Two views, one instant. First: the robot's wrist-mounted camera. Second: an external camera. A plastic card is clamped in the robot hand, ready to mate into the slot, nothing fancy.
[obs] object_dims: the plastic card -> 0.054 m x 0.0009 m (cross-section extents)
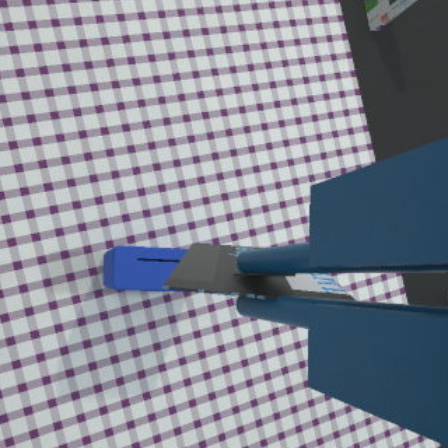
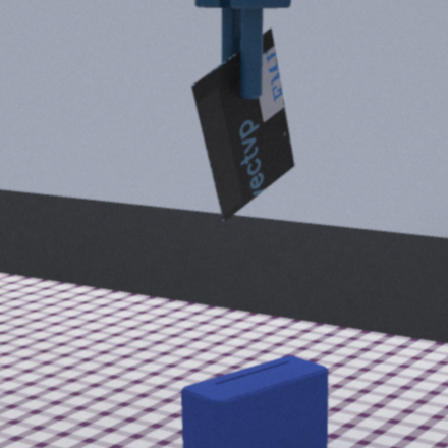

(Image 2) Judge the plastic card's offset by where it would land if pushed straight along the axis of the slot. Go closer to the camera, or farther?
Closer.
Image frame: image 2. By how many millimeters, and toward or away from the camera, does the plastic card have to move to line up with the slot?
8 mm toward the camera.
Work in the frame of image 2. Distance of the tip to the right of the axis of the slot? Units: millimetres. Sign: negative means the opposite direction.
4
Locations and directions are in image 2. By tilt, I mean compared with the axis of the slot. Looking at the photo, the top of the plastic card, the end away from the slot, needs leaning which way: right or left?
right
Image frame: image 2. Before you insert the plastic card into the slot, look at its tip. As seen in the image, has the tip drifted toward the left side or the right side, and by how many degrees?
The right side, 8.7 degrees
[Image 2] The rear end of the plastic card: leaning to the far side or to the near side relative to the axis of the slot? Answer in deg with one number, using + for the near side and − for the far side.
29.8
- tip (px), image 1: (245, 247)
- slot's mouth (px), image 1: (171, 260)
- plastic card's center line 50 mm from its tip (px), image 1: (249, 268)
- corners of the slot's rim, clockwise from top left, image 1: (137, 258), (203, 261), (203, 263), (137, 260)
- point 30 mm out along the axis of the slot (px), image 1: (184, 258)
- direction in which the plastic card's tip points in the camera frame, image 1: [0.25, -0.22, 0.94]
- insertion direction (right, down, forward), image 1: [-0.22, 0.03, 0.97]
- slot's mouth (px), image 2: (253, 372)
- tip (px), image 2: (259, 193)
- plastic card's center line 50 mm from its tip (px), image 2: (244, 117)
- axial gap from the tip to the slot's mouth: 98 mm
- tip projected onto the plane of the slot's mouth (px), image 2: (260, 368)
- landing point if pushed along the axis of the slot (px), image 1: (181, 257)
